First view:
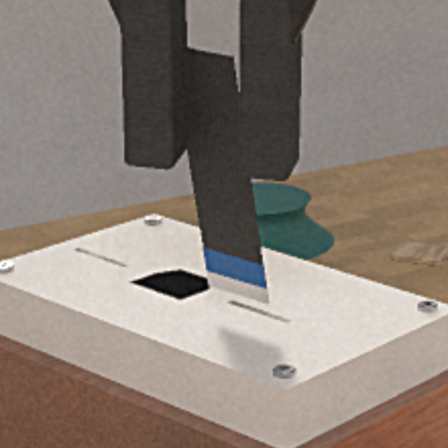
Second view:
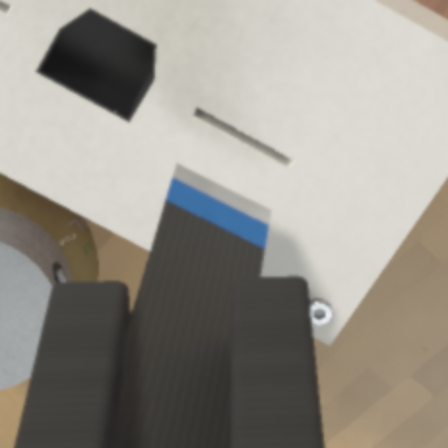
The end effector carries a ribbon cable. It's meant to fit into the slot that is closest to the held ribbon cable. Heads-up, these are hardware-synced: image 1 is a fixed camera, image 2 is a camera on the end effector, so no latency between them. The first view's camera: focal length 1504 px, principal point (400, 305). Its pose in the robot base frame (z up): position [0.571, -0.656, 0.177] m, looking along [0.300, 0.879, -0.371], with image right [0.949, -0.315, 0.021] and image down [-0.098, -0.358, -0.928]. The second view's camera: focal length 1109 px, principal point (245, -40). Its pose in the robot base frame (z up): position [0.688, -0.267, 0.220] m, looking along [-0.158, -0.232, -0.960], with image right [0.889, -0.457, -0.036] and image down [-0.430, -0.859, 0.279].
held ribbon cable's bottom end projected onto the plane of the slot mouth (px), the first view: (239, 320)
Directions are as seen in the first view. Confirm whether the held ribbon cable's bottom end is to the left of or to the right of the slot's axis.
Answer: left
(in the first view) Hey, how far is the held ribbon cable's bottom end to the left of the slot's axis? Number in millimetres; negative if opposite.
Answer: 4.5
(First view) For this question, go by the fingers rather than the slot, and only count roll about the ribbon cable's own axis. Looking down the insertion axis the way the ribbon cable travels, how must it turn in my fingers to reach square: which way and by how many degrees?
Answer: Counterclockwise, 28 degrees
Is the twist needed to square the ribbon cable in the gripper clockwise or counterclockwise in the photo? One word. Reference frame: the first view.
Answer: counterclockwise
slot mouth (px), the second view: (243, 138)
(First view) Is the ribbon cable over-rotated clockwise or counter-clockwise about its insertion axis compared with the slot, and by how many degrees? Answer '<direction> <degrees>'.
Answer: counter-clockwise 2
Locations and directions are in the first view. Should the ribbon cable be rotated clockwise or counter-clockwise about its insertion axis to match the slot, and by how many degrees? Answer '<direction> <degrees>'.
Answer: clockwise 2
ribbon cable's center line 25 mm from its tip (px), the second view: (200, 289)
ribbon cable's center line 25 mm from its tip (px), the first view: (223, 195)
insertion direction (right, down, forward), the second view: [0.04, -0.28, 0.96]
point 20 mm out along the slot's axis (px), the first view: (257, 230)
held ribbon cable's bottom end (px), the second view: (223, 187)
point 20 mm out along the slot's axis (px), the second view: (238, 194)
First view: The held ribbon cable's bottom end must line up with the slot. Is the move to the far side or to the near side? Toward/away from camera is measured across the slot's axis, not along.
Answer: far side
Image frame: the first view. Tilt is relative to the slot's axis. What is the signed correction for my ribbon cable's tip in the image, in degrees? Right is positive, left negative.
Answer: -7°
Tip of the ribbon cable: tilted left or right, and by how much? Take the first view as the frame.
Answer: Right by 7°
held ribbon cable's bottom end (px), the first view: (238, 294)
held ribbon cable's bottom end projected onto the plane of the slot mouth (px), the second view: (225, 170)
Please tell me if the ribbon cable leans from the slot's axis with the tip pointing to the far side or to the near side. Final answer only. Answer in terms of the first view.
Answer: far side
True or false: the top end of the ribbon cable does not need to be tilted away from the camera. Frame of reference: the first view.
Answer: False
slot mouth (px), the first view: (258, 311)
